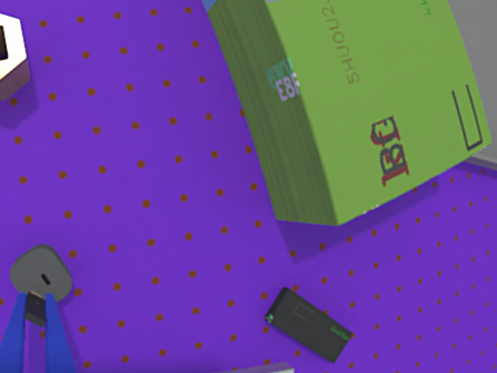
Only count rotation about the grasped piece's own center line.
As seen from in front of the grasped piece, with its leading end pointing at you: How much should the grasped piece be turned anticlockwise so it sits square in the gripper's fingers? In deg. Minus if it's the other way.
-28
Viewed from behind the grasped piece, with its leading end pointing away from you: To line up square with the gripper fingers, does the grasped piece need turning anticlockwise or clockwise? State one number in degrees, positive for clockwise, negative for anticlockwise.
-28
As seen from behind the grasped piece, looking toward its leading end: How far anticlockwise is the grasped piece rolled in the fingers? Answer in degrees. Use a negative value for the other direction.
-28
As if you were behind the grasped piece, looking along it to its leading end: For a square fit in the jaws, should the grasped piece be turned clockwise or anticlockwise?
anticlockwise
